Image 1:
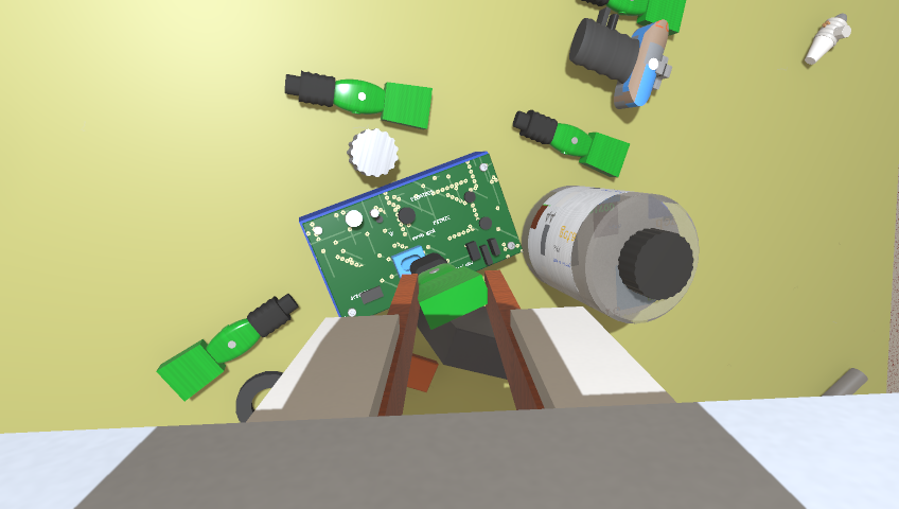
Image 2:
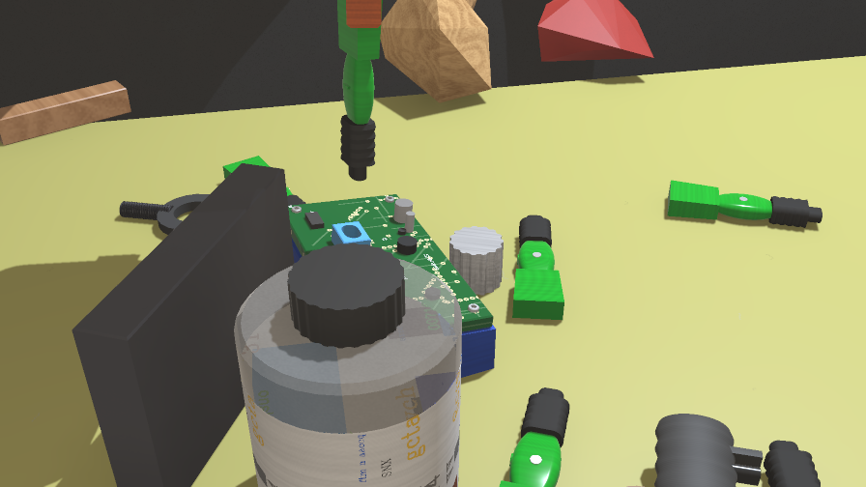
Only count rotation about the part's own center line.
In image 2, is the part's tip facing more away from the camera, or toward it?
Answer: away

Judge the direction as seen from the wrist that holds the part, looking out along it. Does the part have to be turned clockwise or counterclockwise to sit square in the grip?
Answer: clockwise

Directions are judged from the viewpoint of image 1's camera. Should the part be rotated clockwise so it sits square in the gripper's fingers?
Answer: yes

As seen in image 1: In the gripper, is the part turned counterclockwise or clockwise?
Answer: counterclockwise

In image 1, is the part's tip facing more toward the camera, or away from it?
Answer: away

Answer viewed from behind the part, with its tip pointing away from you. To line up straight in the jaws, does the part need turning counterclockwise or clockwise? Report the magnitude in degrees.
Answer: 20° clockwise
